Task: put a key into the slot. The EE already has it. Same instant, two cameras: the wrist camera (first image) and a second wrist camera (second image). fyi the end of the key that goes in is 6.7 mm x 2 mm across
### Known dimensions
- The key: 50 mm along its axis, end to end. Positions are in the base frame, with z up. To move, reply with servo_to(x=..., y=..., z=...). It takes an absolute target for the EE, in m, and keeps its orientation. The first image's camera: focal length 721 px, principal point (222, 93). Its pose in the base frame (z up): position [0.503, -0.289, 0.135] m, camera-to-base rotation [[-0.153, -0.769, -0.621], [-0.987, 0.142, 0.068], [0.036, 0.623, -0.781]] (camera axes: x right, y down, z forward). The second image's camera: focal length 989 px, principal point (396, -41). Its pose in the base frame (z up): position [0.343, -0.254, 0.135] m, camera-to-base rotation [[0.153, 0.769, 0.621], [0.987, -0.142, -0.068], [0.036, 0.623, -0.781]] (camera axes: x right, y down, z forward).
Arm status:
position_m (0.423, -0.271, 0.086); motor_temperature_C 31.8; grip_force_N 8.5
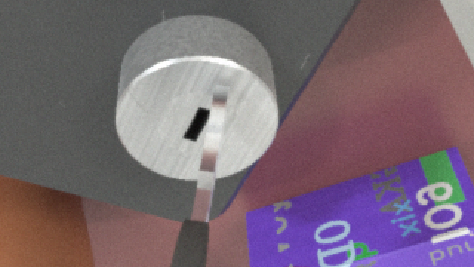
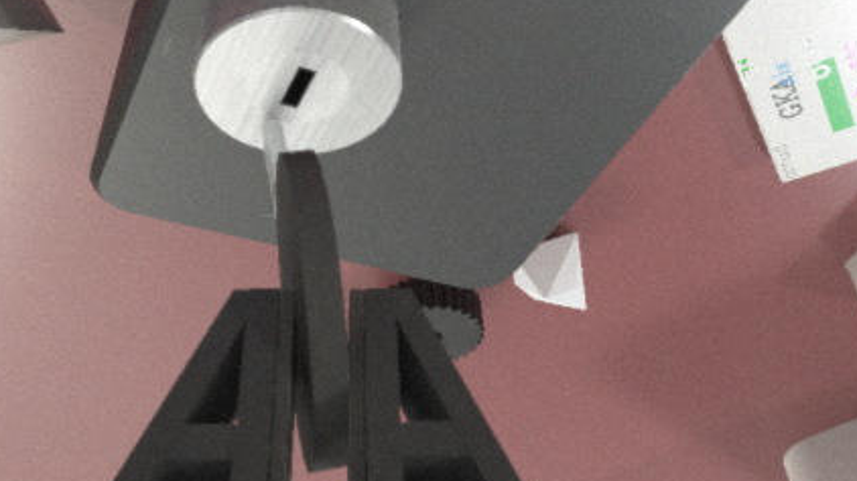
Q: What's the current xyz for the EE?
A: (0.423, -0.271, 0.086)
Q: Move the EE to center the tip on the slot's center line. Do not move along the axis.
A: servo_to(x=0.416, y=-0.266, z=0.086)
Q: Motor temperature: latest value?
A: 31.8 C
